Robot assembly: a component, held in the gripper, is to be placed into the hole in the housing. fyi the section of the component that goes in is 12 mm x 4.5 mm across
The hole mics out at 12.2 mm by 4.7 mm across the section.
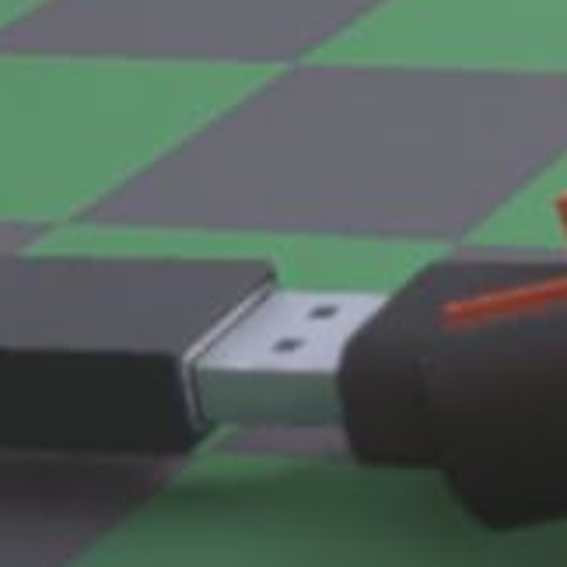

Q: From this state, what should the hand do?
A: It's lined up and straight, so guide it straight in.

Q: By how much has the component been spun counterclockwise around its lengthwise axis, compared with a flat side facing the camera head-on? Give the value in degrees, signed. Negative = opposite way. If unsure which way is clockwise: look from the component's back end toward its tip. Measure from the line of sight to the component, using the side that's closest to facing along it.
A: 26
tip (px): [237, 356]
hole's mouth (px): [234, 356]
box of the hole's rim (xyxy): [186, 288, 281, 427]
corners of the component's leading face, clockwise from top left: [189, 363], [272, 290], [283, 349], [200, 424]

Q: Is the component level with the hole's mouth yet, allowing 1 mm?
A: yes
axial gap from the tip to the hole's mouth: 0.2 mm
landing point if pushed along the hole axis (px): [234, 356]
